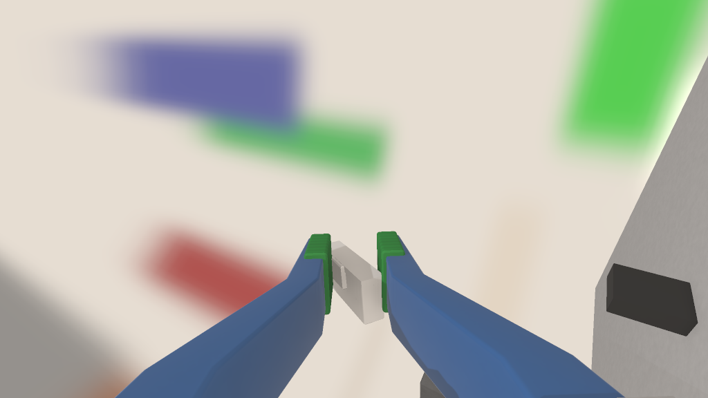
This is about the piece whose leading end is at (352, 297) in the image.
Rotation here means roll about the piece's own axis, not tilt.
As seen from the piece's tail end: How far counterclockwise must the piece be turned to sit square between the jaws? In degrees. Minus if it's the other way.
-23.6
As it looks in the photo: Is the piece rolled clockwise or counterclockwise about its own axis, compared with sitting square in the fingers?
Counterclockwise
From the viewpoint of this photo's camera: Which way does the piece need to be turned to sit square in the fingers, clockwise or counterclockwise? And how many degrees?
23.6° clockwise
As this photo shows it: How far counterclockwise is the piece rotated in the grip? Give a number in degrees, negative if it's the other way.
+23.6
